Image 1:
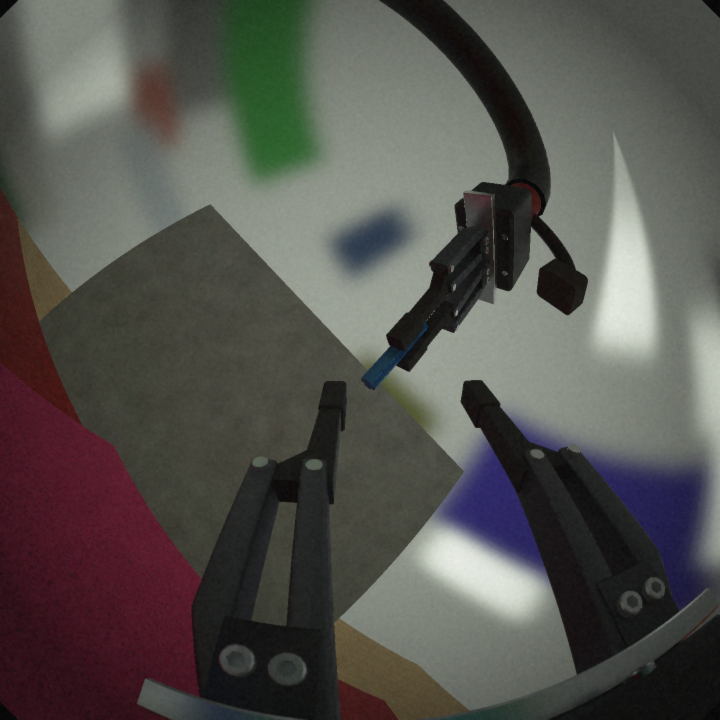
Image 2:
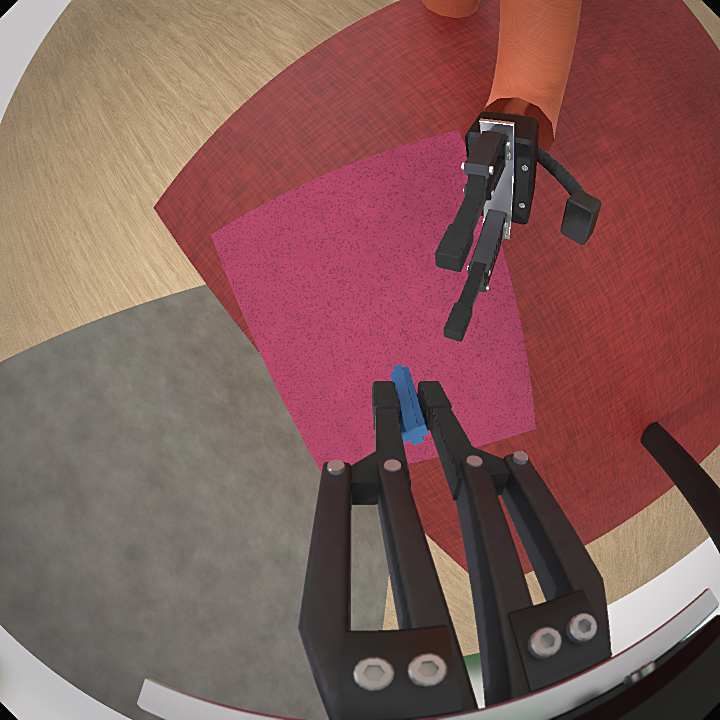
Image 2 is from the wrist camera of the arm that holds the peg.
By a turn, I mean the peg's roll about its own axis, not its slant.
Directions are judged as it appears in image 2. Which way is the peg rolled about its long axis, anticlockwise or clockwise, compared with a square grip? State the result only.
anticlockwise

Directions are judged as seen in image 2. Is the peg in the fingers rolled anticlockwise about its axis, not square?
yes

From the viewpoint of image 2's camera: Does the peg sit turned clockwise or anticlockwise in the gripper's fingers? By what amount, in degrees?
23.7 deg anticlockwise

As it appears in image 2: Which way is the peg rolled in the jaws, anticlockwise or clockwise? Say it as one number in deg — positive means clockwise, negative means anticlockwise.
-23.7
